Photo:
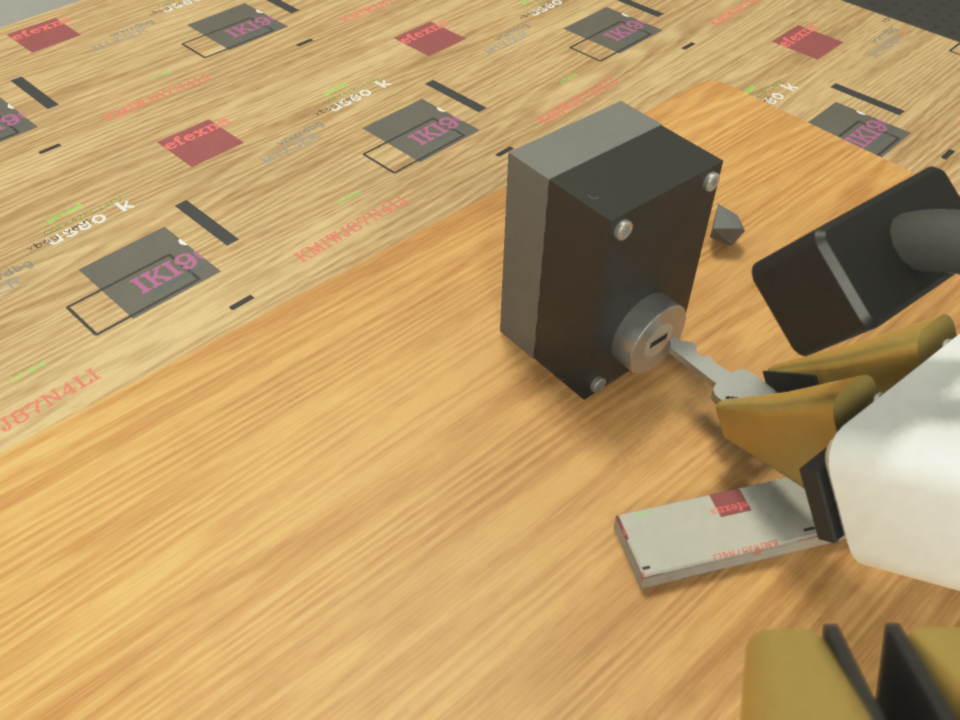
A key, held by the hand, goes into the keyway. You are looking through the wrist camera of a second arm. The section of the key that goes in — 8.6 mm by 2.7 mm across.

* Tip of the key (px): (671, 340)
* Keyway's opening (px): (658, 340)
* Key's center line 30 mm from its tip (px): (737, 391)
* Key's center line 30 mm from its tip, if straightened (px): (737, 388)
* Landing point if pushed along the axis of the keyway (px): (665, 335)
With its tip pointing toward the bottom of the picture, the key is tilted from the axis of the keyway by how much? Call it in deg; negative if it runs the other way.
-1
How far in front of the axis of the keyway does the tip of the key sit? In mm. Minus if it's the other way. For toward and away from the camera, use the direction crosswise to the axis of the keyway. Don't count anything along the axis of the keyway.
-2
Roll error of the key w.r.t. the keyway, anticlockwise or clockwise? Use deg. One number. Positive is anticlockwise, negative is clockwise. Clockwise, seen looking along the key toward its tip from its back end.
-1
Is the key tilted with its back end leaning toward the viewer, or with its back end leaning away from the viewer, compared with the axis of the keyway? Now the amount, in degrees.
Away, 2°
